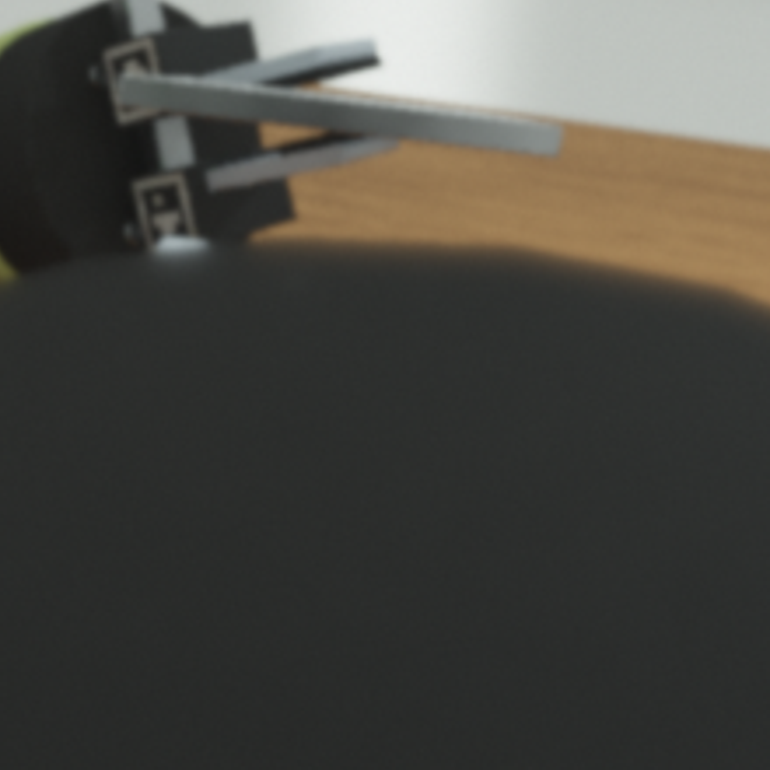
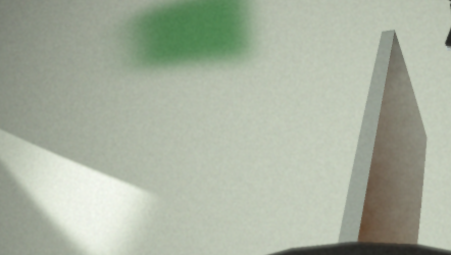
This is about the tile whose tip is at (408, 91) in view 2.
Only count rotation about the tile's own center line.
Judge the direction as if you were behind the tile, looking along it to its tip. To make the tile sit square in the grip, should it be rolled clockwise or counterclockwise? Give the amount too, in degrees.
clockwise, 20°

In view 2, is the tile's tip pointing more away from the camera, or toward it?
away
